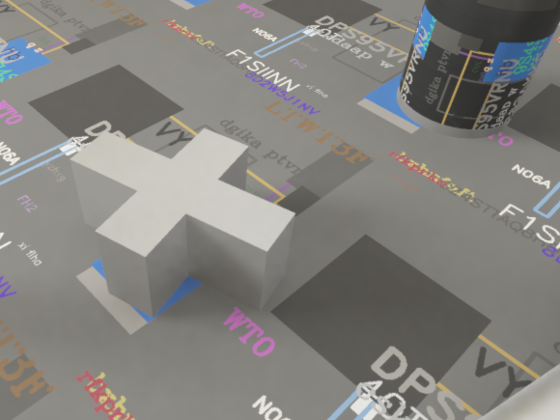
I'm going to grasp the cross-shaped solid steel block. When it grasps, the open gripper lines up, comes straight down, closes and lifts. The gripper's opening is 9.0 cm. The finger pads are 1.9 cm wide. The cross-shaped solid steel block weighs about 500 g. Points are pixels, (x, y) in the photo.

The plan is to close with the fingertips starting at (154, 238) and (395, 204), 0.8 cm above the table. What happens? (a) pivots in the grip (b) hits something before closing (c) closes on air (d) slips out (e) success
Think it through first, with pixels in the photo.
Way in: a finger hits the cross-shaped solid steel block at (149, 197).
Answer: b
